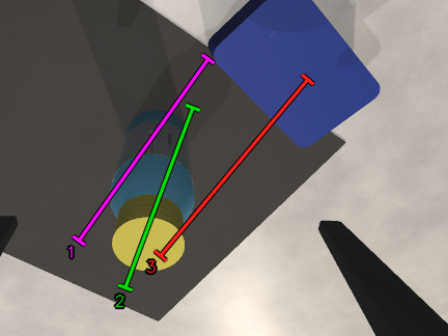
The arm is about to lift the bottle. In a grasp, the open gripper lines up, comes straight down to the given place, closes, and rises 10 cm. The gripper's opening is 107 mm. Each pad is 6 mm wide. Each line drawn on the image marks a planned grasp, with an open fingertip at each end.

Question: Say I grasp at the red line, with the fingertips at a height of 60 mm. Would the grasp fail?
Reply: Yes.
